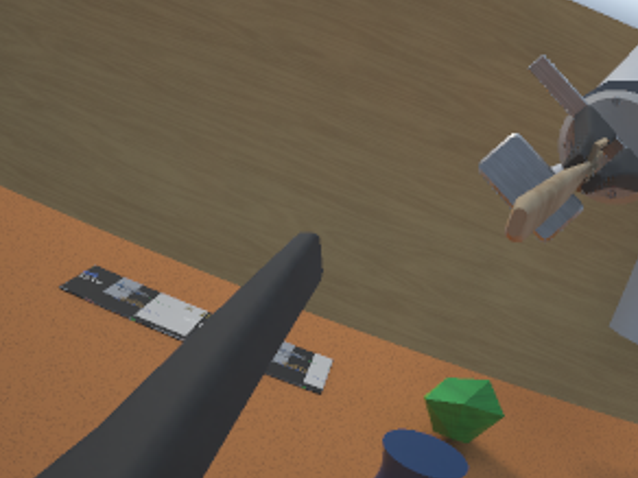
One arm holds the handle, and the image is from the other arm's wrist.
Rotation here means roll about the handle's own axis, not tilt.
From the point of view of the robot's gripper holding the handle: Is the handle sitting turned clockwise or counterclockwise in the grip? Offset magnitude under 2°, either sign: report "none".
clockwise
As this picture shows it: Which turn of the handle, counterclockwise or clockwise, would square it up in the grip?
clockwise
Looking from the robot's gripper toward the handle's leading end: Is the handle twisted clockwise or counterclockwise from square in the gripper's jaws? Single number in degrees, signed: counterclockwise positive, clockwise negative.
-27
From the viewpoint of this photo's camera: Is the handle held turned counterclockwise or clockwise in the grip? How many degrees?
counterclockwise, 27°
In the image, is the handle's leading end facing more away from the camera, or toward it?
toward
